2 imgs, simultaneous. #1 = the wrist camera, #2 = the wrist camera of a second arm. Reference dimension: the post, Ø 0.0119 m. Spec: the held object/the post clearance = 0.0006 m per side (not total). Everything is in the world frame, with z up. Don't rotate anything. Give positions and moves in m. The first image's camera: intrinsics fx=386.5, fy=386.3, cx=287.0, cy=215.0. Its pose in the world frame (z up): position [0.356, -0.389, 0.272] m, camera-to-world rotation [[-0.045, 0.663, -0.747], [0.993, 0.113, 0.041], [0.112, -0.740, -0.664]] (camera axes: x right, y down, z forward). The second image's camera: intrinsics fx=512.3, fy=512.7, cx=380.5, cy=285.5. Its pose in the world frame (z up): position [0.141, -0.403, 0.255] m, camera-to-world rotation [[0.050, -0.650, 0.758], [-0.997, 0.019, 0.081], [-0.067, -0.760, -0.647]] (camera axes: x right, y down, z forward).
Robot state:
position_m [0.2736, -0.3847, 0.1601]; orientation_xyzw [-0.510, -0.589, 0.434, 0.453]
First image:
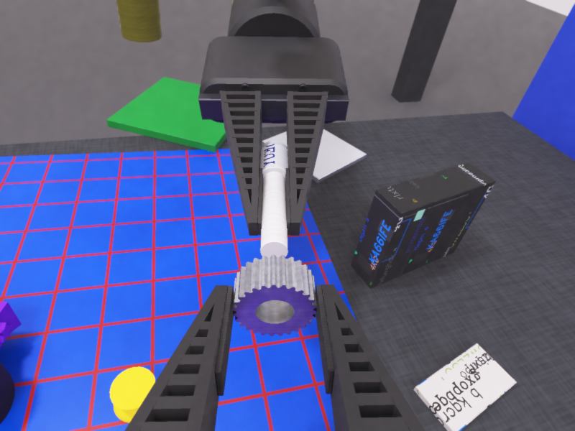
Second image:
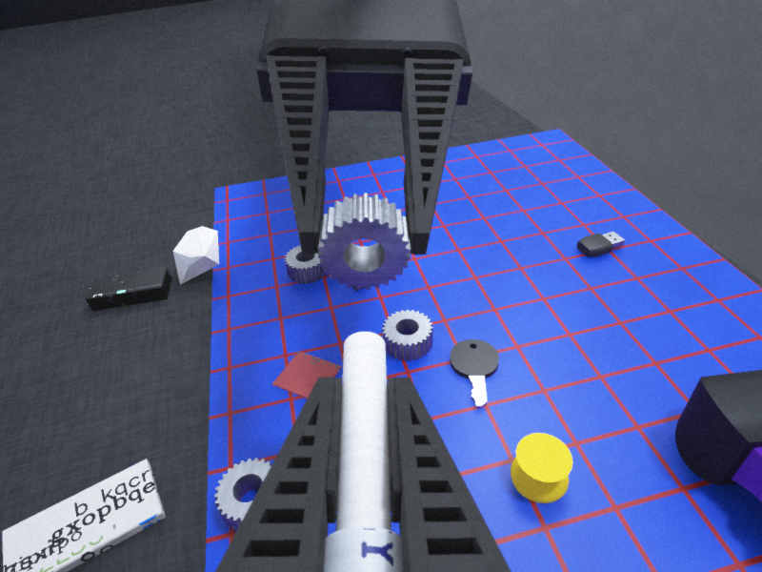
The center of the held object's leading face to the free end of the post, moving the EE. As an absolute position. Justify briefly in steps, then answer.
Now at [0.2736, -0.3847, 0.1601]
Move by [-0.0264, -0.0009, -0.0123]
x: 0.2736 - 0.0264 = 0.2472
y: -0.3847 - 0.0009 = -0.3856
z: 0.1601 - 0.0123 = 0.1478
=> [0.2472, -0.3856, 0.1478]
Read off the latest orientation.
[-0.510, -0.589, 0.434, 0.453]
